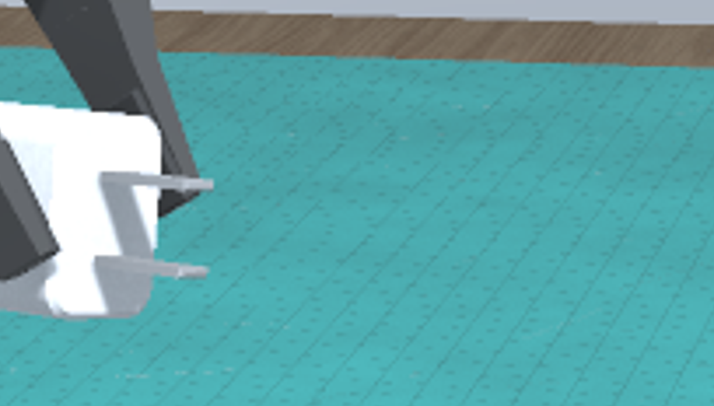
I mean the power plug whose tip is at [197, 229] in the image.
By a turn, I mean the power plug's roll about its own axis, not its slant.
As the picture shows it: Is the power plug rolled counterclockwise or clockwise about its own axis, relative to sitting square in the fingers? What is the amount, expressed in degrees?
clockwise, 16 degrees
